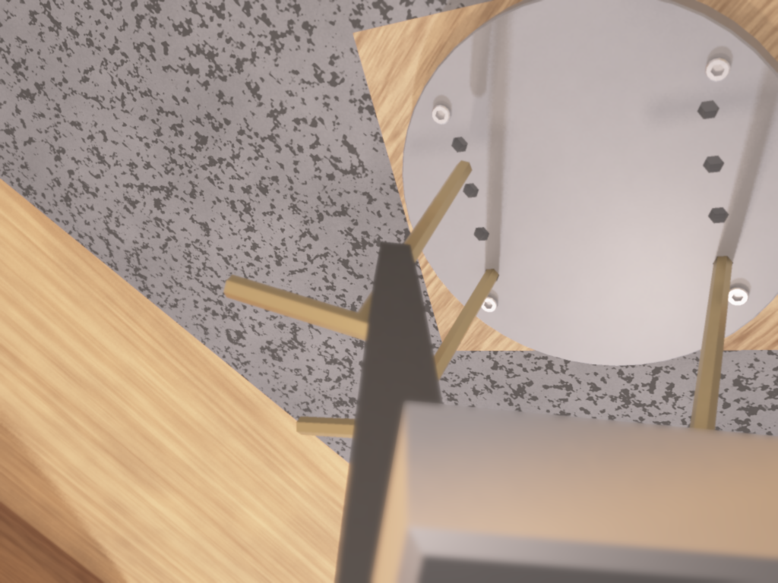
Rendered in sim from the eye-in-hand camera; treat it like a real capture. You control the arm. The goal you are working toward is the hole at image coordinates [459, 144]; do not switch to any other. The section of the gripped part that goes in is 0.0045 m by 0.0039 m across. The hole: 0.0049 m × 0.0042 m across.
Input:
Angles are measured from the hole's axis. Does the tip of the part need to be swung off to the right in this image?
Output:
Yes.

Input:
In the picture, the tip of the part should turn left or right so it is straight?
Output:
right

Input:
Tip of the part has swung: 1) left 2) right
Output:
1

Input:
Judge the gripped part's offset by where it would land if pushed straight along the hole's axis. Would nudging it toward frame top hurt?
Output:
No

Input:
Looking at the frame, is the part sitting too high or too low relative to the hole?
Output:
Too low

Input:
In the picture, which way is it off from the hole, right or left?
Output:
right

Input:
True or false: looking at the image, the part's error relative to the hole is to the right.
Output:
True

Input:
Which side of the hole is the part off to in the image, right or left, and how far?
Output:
Right, 4.9 mm
